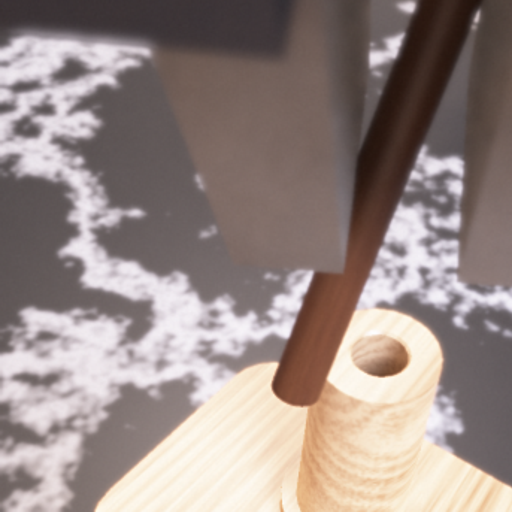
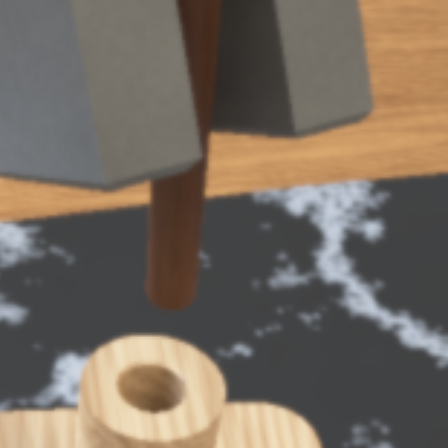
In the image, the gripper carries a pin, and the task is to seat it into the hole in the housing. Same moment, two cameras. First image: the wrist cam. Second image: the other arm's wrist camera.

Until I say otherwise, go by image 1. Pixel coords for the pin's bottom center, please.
(295, 389)
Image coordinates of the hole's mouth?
(380, 353)
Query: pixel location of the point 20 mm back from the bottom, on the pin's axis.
(355, 237)
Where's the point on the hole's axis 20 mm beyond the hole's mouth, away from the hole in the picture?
(405, 223)
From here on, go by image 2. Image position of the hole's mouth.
(152, 386)
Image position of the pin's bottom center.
(171, 289)
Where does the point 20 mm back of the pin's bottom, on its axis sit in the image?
(178, 178)
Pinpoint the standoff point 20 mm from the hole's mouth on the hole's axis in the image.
(171, 241)
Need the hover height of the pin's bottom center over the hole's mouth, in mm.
2.4
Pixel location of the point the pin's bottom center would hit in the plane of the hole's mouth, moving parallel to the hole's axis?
(169, 305)
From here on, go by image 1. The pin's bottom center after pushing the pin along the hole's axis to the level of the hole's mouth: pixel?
(294, 403)
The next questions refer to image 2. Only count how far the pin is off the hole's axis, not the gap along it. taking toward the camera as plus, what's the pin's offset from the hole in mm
-12.8 mm
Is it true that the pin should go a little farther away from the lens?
No
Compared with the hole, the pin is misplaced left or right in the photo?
Right
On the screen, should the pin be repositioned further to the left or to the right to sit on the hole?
It should be repositioned further to the left.
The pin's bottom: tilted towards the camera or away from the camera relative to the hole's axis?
away
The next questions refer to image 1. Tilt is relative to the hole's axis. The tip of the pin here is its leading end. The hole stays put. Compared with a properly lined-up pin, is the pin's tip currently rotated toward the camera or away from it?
The tip is rotated 9.7° toward the camera.
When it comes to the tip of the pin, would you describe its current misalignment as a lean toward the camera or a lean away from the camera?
Toward
